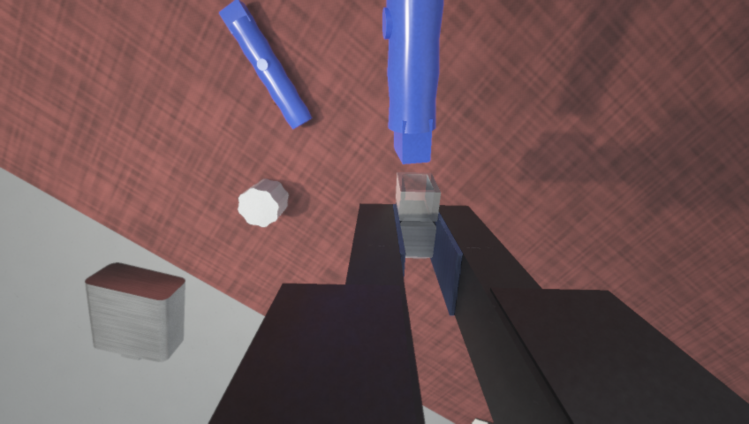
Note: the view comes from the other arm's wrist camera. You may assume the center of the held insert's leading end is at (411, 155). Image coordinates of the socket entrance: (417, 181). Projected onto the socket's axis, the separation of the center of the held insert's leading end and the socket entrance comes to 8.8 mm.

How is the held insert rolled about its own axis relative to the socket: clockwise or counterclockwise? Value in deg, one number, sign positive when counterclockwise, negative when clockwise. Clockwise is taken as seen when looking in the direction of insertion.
+7
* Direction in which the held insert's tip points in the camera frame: [0.04, 0.87, 0.50]
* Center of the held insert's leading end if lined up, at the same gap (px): (419, 153)
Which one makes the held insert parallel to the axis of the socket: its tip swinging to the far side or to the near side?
Near side
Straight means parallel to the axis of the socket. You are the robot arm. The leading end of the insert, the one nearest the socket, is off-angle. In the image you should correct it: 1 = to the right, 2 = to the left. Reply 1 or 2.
2
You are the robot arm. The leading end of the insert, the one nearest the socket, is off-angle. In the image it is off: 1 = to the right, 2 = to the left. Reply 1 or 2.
1
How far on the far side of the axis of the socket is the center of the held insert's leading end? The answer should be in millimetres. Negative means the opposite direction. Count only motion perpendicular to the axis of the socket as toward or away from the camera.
-3
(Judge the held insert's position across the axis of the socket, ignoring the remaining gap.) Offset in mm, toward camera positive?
3 mm
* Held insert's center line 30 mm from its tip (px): (413, 32)
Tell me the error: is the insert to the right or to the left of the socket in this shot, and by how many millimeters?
To the left, 2 millimeters
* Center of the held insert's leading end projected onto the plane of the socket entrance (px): (408, 184)
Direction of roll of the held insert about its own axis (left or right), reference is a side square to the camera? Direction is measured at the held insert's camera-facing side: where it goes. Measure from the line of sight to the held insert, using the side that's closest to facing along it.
Right
